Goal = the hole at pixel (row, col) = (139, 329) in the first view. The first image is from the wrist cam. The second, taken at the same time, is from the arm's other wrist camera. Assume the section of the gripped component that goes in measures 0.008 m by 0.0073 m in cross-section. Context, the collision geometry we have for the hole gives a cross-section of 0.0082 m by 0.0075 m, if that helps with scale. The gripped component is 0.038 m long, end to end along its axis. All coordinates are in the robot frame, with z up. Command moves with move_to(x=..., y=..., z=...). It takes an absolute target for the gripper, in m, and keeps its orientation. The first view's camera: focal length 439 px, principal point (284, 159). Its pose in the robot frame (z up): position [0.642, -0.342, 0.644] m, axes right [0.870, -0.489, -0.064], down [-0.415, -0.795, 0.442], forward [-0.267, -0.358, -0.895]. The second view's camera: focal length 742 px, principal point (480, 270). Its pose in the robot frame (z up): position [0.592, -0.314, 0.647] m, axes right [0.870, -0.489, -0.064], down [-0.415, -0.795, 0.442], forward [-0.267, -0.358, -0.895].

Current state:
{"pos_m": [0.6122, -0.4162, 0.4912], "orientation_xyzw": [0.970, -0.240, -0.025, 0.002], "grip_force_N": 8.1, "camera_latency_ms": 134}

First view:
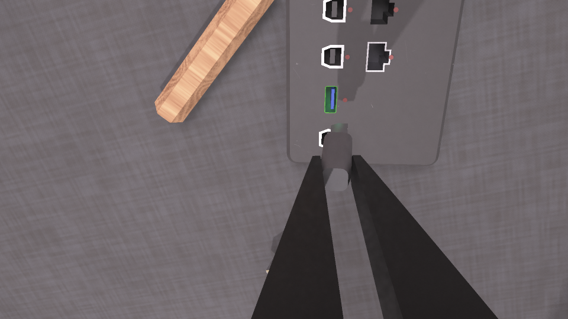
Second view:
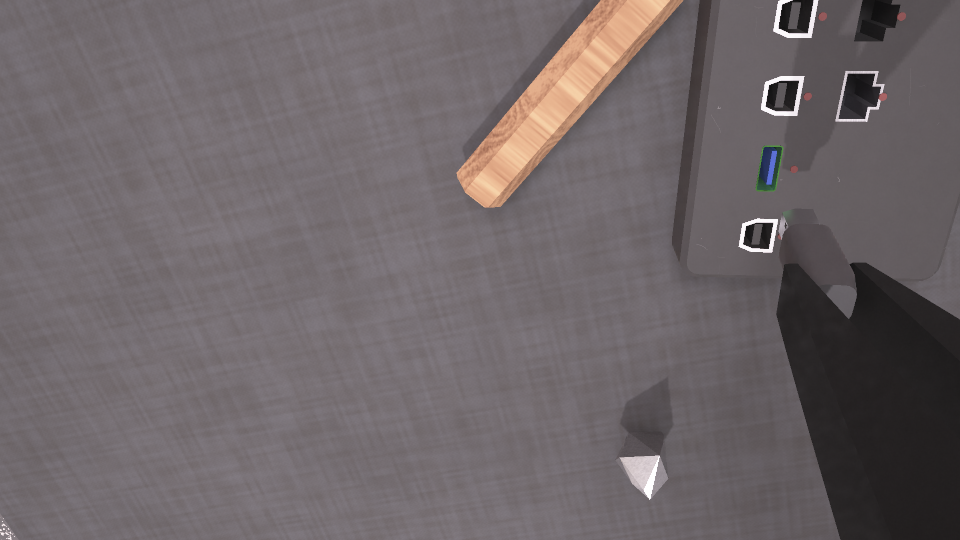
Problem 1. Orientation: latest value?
[0.970, -0.240, -0.025, 0.002]
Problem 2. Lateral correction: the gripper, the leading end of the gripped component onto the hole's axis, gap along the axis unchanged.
move_to(x=0.6038, y=-0.4240, z=0.4912)
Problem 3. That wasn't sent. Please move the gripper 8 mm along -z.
move_to(x=0.6122, y=-0.4162, z=0.4832)
